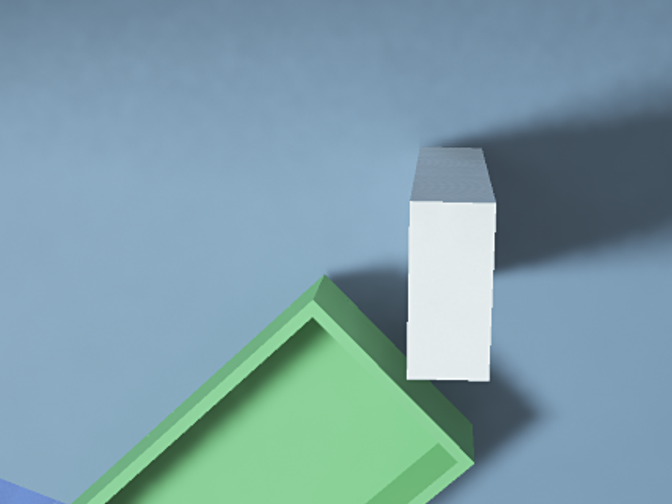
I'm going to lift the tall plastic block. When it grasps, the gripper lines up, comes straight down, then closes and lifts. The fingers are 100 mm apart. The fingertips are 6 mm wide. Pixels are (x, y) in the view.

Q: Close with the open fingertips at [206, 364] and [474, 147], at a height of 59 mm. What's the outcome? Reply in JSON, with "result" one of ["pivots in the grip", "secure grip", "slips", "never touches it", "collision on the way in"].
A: {"result": "slips"}
